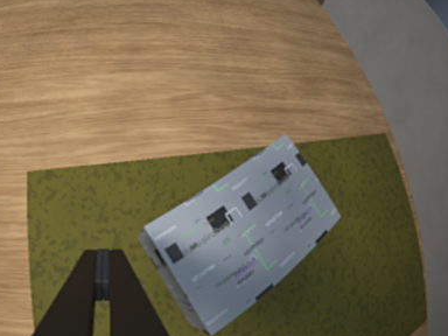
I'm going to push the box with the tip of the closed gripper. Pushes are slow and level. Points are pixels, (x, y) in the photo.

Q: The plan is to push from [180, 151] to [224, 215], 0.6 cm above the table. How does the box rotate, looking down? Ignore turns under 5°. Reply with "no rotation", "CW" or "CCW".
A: no rotation
